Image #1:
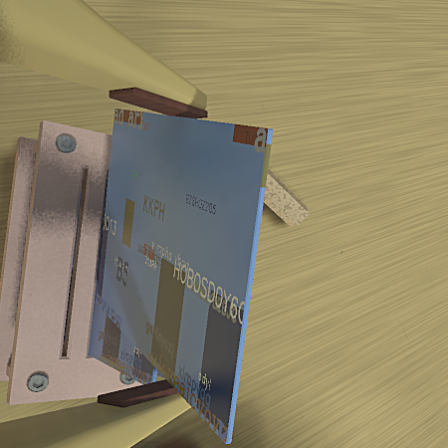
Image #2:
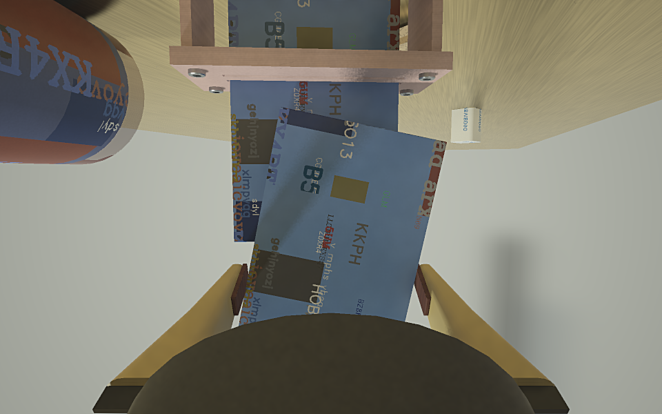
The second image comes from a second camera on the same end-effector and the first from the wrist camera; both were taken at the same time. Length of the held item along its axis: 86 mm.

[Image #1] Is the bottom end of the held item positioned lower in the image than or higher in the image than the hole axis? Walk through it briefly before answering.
Leading end at [106, 208], hole at [75, 261]
Gap along the axis ≈ 13.6 mm
Pushed straight in, it lands at [93, 209]
Its miss has a component of 51.4 px up in the image
Scale that way ≈ 3.46 px/mm
Offset = 51.4 / 3.46 = 14.9 mm
Answer: higher
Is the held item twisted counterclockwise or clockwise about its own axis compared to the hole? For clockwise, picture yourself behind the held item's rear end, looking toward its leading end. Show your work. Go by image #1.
Across its leading end, its midline runs from [98, 298] to [116, 113]
Matched to the hole, that would run from [91, 298] to [122, 115]
So it's rolled about 4° counterclockwise
Answer: counterclockwise
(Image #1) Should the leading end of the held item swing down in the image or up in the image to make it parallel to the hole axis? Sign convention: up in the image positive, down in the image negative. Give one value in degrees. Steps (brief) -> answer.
Leading end at [106, 208]
50 mm back along its center line: [171, 246]
If it were straight, that would be at [176, 198]
The difference has a component of 48.1 px down in the image
At about 4.75 px/mm, that's 48.1 / 4.75 = 10.1 mm
Its rear end leans asin(10.1 / 50) = 12° that way, so its leading end points up in the image
Answer: -12
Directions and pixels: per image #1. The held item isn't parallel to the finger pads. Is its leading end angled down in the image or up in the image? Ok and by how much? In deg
up, 12°
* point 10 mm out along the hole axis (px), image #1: [84, 262]
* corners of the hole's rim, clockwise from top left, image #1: [83, 170], [88, 171], [67, 352], [62, 353]
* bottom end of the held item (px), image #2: [363, 124]
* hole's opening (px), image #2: [315, 77]
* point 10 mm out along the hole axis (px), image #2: [316, 110]
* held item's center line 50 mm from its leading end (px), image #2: [331, 275]
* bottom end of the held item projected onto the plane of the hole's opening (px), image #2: [364, 80]
